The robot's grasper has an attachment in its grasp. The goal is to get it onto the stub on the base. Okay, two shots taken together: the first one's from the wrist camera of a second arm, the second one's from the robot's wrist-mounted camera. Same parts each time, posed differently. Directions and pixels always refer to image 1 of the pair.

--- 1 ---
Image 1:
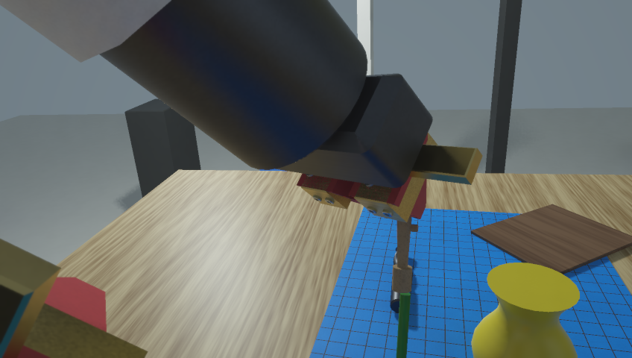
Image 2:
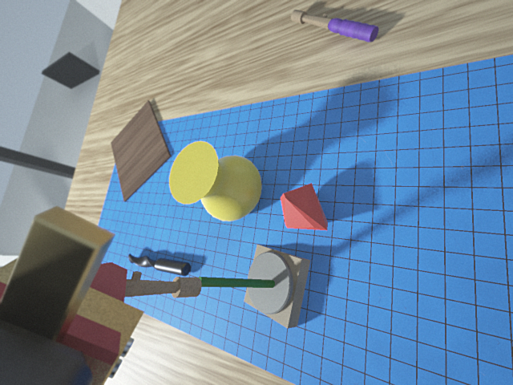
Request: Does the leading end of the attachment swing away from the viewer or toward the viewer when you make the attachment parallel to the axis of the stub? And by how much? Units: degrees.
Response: away, 1 deg
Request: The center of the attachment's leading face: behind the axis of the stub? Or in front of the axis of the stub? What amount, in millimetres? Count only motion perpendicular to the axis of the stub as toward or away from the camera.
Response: in front, 3.0 mm
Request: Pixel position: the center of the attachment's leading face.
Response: (401, 290)
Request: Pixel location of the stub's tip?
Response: (405, 293)
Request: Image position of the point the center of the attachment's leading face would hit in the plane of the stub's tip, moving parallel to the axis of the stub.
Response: (401, 295)

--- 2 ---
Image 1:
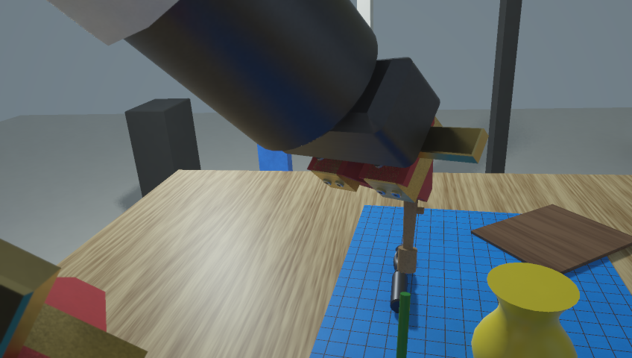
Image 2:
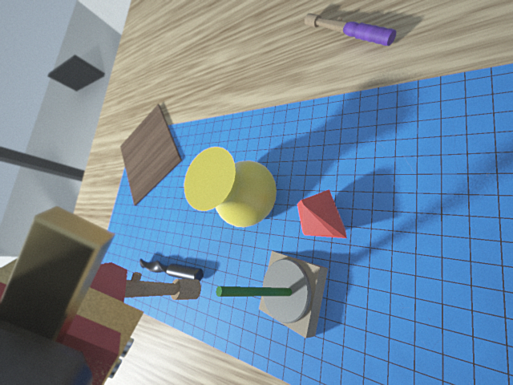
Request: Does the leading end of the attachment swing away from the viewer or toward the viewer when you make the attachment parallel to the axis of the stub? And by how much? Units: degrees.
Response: 0 deg
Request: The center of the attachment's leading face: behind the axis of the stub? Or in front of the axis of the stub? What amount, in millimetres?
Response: behind, 5.6 mm
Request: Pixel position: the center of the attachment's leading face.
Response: (406, 270)
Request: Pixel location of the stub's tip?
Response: (405, 293)
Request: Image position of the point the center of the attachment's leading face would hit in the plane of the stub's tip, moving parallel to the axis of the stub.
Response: (405, 290)

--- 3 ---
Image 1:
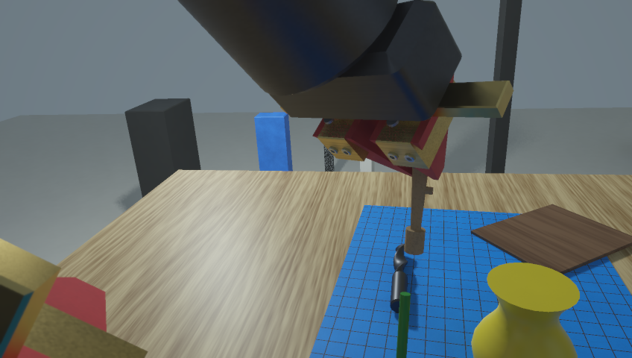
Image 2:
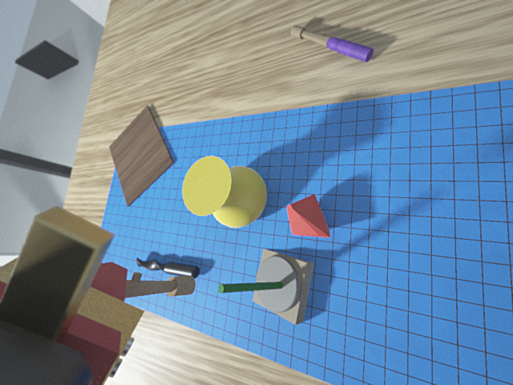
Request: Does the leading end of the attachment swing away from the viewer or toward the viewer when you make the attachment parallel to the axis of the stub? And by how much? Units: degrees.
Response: toward, 7 deg
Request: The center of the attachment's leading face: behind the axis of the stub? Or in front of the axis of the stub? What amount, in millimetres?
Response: in front, 0.2 mm
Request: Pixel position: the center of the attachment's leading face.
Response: (413, 251)
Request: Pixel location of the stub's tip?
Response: (405, 293)
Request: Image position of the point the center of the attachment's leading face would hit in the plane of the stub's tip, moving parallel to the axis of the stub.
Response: (410, 294)

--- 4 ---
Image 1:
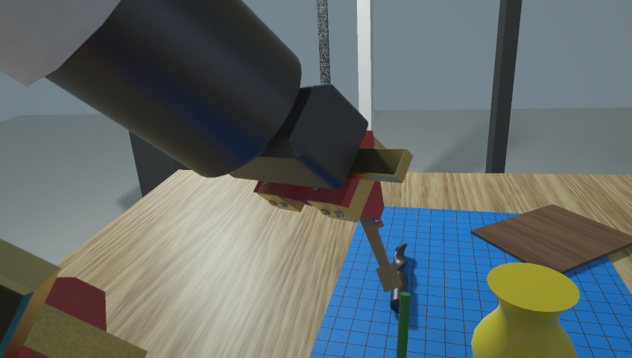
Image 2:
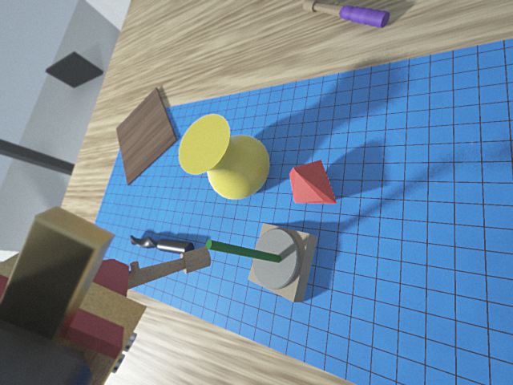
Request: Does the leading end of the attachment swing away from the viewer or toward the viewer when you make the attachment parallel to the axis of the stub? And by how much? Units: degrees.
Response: away, 18 deg
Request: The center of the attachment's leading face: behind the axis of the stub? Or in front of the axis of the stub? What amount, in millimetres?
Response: in front, 8.2 mm
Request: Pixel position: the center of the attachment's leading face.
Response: (393, 289)
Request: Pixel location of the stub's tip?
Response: (405, 293)
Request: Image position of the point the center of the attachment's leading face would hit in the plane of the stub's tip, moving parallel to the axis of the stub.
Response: (393, 298)

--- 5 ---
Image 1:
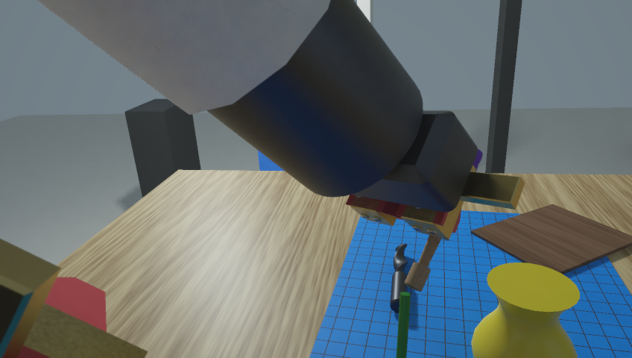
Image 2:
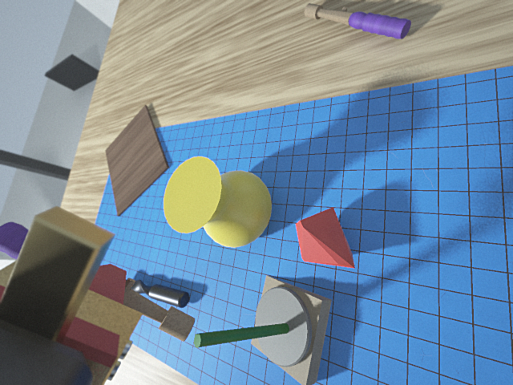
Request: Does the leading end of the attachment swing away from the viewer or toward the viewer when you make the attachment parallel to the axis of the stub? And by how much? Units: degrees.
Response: away, 29 deg
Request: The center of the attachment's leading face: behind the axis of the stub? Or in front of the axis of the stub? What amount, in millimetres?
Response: behind, 3.1 mm
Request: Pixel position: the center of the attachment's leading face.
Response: (412, 287)
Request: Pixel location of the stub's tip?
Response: (405, 293)
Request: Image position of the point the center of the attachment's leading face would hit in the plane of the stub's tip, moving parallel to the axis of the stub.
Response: (412, 292)
